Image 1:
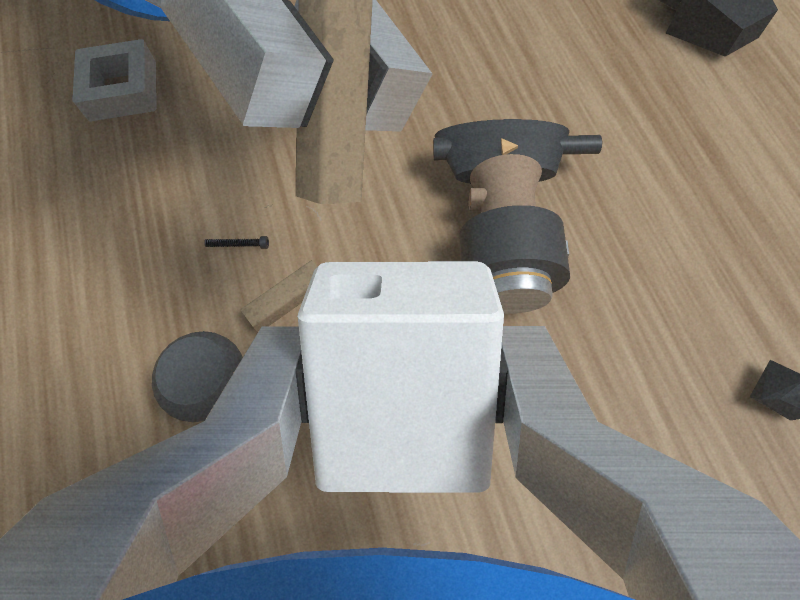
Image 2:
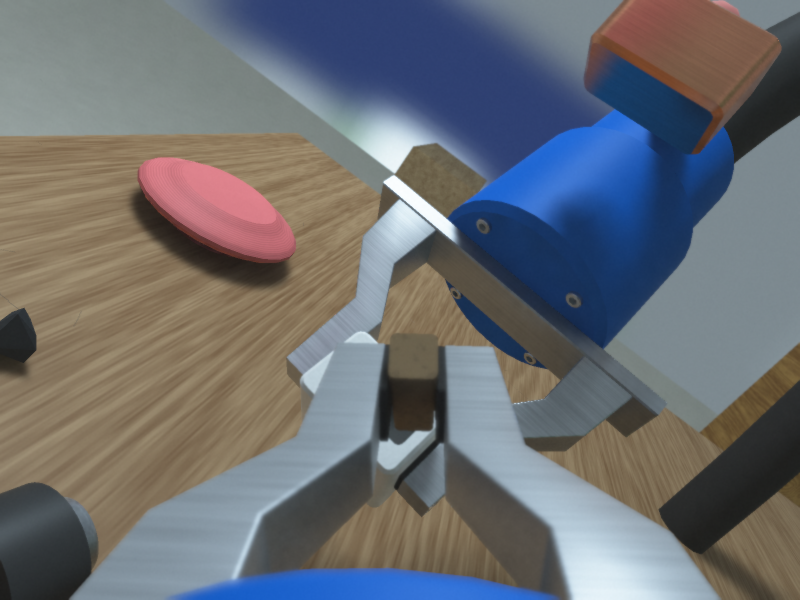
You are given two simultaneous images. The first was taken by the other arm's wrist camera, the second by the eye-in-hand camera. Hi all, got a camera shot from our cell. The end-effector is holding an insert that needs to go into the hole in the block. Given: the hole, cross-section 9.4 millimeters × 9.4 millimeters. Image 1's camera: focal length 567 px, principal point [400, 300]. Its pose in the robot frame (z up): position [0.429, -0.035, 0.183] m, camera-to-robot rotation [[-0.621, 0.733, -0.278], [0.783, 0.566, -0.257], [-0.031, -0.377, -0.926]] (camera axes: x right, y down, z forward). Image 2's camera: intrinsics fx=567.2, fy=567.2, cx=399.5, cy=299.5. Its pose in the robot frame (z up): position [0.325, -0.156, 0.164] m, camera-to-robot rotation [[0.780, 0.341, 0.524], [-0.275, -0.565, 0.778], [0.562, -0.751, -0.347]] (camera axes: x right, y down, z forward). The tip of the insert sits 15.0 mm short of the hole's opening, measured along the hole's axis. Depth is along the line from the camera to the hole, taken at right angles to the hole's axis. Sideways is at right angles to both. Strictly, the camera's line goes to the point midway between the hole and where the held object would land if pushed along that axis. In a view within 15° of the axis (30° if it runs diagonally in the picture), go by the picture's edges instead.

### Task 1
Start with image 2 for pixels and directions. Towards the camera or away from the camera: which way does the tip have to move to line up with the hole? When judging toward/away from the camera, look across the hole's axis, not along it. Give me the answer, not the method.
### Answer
Away
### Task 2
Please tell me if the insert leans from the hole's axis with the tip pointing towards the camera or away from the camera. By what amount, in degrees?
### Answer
5° away
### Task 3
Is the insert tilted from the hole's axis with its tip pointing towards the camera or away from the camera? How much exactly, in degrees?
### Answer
5° away
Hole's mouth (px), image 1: [353, 286]
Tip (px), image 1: [328, 198]
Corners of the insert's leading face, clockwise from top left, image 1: [292, 195], [334, 193], [364, 201], [321, 204]
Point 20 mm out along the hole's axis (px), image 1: [347, 168]
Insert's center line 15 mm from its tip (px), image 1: [331, 99]
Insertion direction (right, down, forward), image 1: [0.01, 0.89, 0.45]
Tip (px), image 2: [414, 412]
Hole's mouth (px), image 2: [398, 420]
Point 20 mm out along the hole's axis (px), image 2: [410, 387]
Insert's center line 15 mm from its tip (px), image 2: [414, 386]
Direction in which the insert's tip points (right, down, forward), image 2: [0.03, 0.50, 0.87]
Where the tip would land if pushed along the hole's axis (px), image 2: [404, 434]
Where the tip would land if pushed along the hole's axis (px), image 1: [334, 282]
